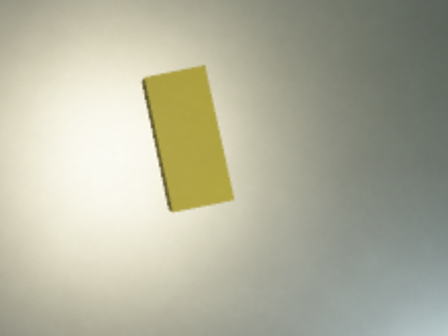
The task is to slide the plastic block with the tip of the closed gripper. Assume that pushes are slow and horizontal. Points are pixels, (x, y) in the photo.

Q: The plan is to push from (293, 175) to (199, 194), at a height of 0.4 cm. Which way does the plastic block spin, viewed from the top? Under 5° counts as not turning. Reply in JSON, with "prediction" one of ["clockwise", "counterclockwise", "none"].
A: {"prediction": "clockwise"}
